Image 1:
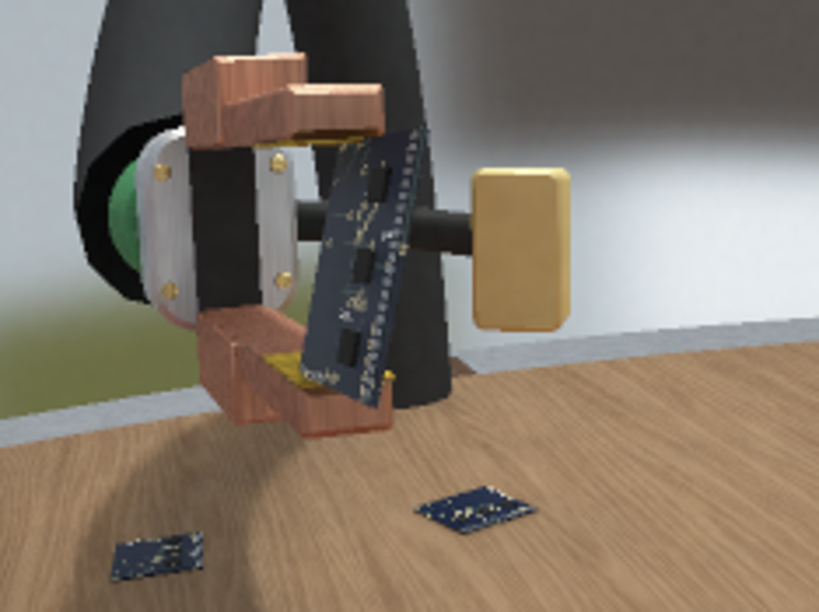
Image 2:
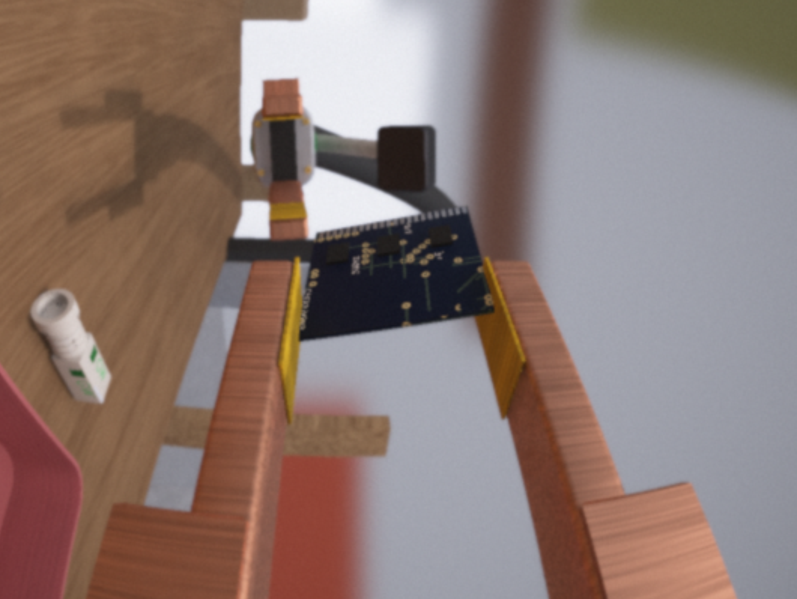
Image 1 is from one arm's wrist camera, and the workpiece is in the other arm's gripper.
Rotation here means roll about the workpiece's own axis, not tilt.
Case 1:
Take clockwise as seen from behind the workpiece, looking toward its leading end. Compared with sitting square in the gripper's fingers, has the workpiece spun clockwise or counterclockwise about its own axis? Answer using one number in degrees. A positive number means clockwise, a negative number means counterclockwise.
-13.6
